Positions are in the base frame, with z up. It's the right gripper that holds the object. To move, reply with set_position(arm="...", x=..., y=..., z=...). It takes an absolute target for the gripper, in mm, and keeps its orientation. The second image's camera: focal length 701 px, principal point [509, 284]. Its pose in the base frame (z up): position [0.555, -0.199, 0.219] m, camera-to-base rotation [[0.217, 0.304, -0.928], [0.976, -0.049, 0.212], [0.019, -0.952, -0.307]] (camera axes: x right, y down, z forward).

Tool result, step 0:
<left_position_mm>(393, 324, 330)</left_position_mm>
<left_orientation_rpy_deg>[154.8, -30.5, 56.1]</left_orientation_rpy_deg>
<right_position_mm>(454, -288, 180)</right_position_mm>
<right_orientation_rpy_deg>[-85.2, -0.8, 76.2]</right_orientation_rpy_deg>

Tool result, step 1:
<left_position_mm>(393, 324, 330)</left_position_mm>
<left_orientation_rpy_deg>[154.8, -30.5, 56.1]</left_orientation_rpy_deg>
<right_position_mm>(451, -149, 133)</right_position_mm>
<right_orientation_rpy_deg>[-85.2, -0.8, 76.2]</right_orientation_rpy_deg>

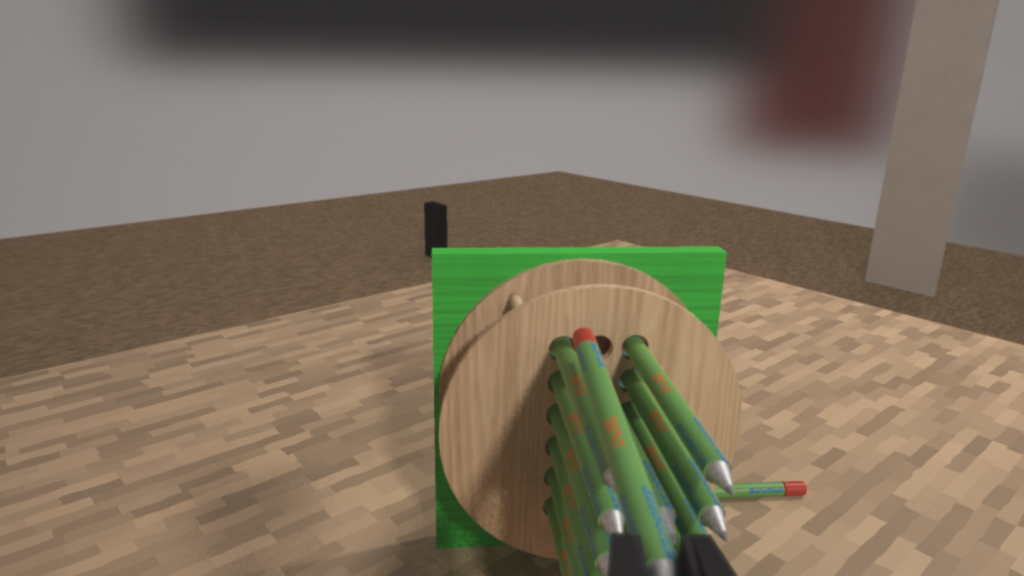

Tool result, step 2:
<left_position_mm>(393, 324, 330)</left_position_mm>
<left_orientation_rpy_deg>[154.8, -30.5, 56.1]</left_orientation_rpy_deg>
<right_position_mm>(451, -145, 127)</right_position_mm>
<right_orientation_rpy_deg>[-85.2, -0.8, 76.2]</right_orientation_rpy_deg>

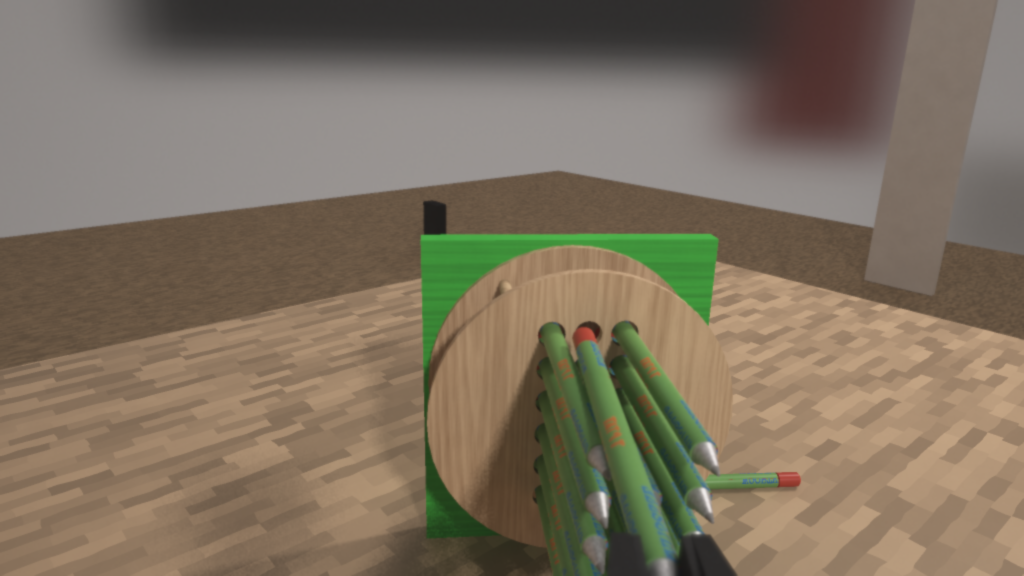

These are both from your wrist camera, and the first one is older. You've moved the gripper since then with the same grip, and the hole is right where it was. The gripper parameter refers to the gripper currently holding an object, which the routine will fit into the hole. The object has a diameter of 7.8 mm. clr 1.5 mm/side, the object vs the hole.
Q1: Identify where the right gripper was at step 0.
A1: (454, -288, 180)
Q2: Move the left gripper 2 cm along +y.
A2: set_position(arm="left", x=393, y=344, z=330)
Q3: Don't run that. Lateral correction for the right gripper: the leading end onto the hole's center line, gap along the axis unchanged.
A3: set_position(arm="right", x=452, y=-139, z=120)
